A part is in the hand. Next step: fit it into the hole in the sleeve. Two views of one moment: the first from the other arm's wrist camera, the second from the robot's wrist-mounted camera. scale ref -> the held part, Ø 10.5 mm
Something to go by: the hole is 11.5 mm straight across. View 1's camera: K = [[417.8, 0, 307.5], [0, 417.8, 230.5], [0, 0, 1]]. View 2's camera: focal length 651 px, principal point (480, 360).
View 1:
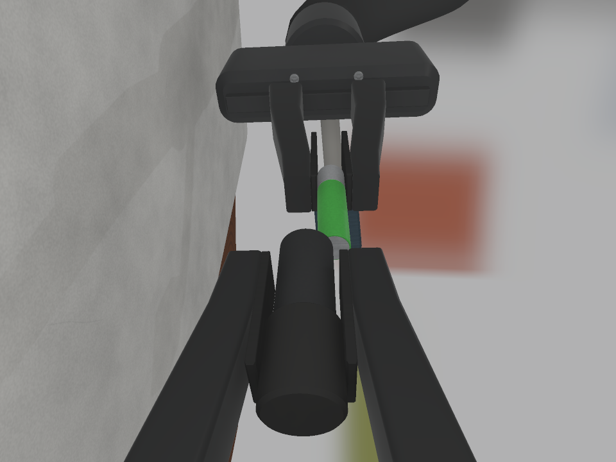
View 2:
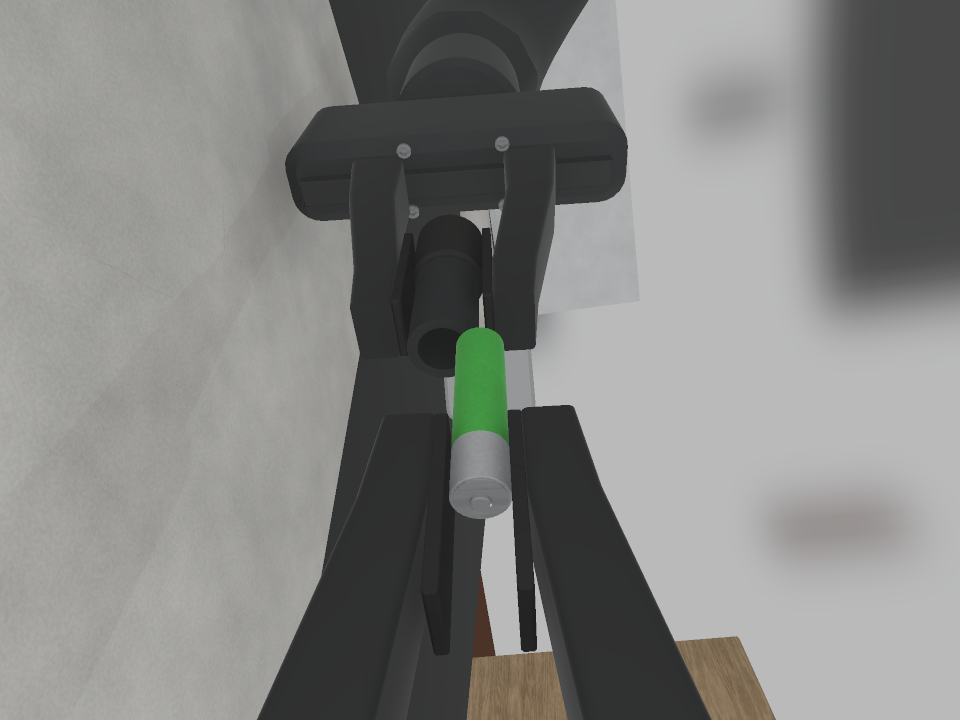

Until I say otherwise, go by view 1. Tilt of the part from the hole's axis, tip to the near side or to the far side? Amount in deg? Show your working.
Tip at (334, 248)
30 mm back along its center line: (331, 195)
If it were straight, that would be at (331, 195)
The difference has a component of 0.0 px to the far side
At about 2.27 px/mm, that's 0.0 / 2.27 = 0.0 mm
Its back end leans asin(0.0 / 30) = 0° that way
Final answer: 0°
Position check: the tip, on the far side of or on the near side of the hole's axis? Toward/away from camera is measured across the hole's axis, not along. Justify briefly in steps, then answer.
Tip at (334, 248), hole at (306, 249)
Gap along the axis ≈ 2.7 mm
Pushed straight in, it lands at (334, 254)
Its miss has a component of 4.8 px to the far side
Scale that way ≈ 2.46 px/mm
Offset = 4.8 / 2.46 = 2.0 mm
Final answer: far side
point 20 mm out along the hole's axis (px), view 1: (307, 211)
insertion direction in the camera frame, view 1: [-0.02, 0.62, -0.79]
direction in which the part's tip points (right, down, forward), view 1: [-0.02, 0.62, -0.79]
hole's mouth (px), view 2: (442, 349)
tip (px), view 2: (480, 346)
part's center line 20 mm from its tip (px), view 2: (480, 405)
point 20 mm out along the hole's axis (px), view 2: (438, 407)
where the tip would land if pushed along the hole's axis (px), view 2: (480, 339)
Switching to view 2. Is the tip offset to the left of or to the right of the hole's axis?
right
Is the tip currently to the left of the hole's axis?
no
